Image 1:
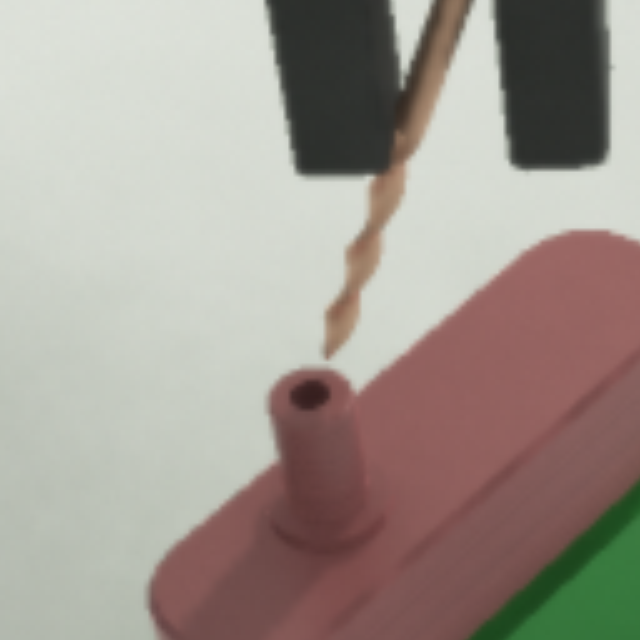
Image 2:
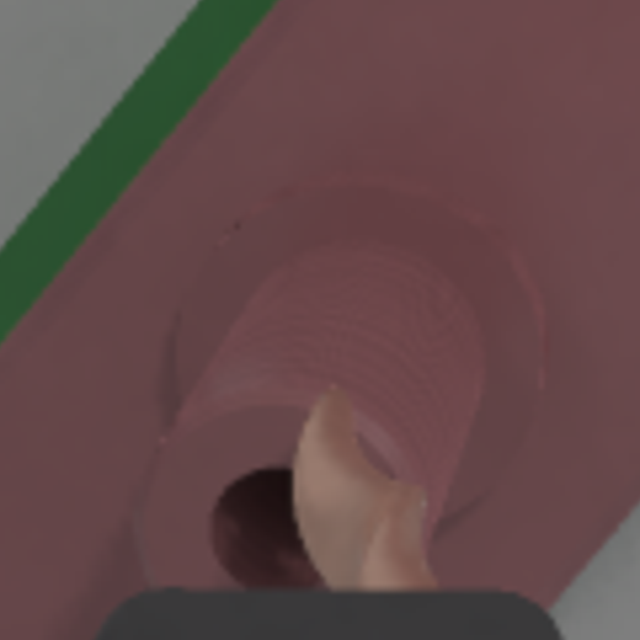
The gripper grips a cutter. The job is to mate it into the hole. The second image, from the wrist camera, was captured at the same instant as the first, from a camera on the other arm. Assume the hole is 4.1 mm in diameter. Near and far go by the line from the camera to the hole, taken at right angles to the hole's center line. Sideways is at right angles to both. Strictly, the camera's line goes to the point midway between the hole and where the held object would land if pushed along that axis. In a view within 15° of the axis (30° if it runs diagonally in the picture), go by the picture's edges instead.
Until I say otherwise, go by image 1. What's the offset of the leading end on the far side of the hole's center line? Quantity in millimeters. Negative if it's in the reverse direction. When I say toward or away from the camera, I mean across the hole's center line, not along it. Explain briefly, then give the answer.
Image 1: leading end at [329, 347], hole at [309, 395]
Image 2: leading end at [326, 445], hole at [277, 531]
Let g be the gap along the axis, d the offset away from image 1's camera, and s the offset to the right in image 1
s ≈ 2.8 mm
In image 1 it looks 4.3 mm out along the axis: 0.71 g + 0.71 d - 0.01 s = 4.3
In image 2 it looks -2.7 mm out along the axis: 0.42 g - 0.71 d - 0.56 s = -2.7
Solving: g = 2.8 mm, d = 3.3 mm
Answer: 3.3
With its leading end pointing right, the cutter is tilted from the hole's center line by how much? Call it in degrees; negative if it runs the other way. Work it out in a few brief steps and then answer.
Leading end at [329, 347]
30 mm back along its center line: [407, 129]
If it were straight, that would be at [289, 116]
The difference has a component of 113.5 px right
At about 10.93 px/mm, that's 113.5 / 10.93 = 10.4 mm
Its back end leans asin(10.4 / 30) = 20° that way, so its leading end points left
Answer: -20
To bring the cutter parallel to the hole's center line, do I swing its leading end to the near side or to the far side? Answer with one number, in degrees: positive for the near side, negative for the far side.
5
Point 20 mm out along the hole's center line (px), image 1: [282, 247]
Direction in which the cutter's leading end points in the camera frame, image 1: [-0.21, 0.67, 0.71]
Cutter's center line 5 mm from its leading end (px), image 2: [361, 510]
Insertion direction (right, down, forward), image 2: [-0.02, -0.15, 0.99]
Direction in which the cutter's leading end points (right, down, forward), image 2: [-0.37, -0.15, 0.92]
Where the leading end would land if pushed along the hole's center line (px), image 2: [343, 410]
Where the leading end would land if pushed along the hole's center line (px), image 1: [333, 367]
